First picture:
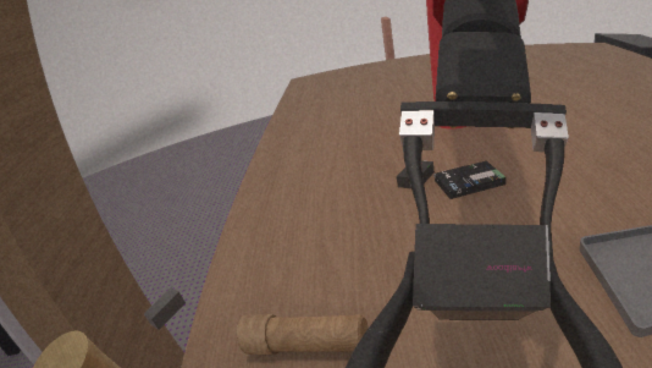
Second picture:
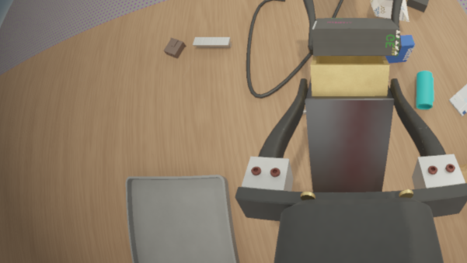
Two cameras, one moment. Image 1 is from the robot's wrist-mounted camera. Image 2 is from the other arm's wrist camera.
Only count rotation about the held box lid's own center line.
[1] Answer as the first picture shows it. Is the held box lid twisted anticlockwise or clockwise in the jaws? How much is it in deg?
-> 0 degrees
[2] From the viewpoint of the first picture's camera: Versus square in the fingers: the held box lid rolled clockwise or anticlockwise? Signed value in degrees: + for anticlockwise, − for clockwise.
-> 0
